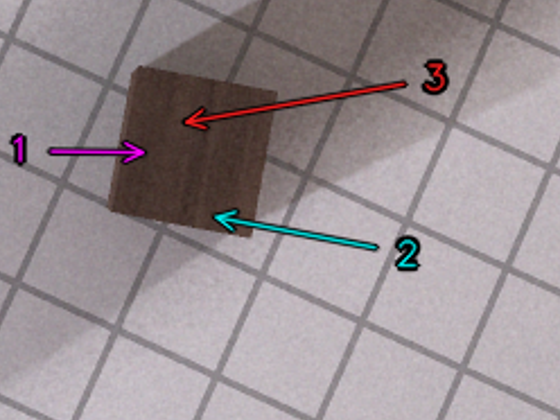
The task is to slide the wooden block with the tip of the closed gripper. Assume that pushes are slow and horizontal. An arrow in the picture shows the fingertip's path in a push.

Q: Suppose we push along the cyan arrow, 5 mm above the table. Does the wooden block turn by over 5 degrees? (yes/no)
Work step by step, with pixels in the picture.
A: The push goes from (375, 247) to (216, 217).
In the picture, it goes mostly left.
The center of mass is at (188, 152). Projected to the push's height, it's at (183, 152).
The push's line passes below the center of mass.
Pushing left, below the center of mass, turns it clockwise.
Answer: yes
